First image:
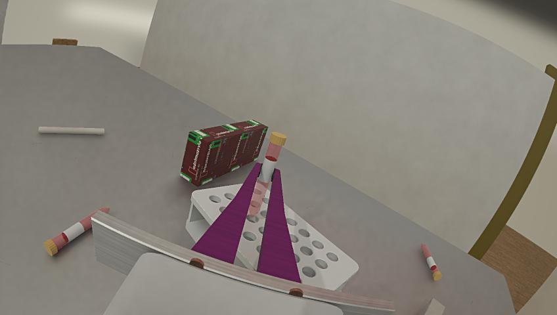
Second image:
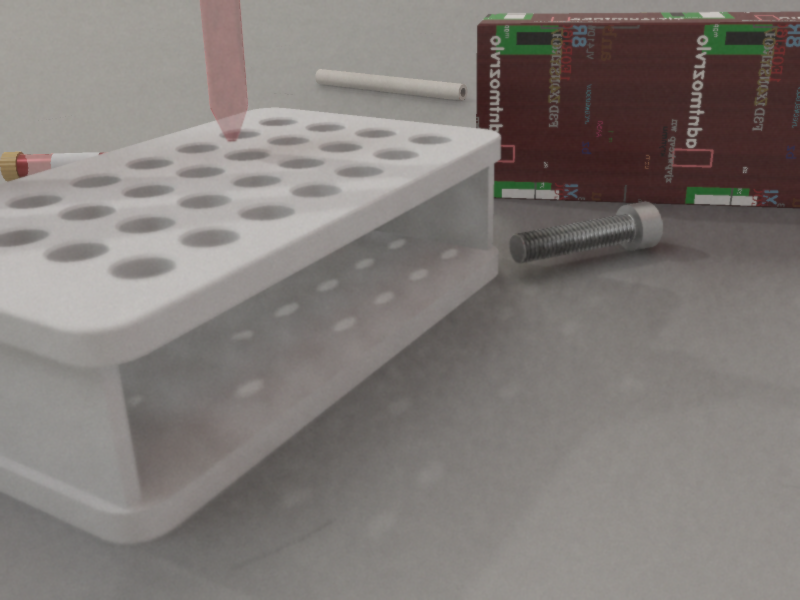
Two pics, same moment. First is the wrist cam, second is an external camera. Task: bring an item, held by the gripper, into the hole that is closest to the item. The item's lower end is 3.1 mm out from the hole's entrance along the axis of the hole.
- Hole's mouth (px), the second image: (248, 154)
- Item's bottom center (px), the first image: (251, 217)
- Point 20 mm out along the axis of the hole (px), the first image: (260, 197)
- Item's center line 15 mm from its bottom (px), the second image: (226, 73)
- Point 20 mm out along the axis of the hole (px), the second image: (239, 65)

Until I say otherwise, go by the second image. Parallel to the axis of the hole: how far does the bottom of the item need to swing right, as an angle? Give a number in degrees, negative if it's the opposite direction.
1

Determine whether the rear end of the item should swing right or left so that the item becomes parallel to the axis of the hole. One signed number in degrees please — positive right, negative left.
-1
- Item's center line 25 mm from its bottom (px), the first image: (260, 189)

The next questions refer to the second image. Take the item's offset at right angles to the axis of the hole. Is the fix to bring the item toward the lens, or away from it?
Toward the lens, 1.3 mm.

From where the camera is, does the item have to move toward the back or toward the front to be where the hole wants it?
front
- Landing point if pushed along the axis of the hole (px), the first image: (250, 220)
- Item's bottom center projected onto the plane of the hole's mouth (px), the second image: (233, 154)
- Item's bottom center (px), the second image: (232, 140)
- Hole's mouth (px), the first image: (252, 218)
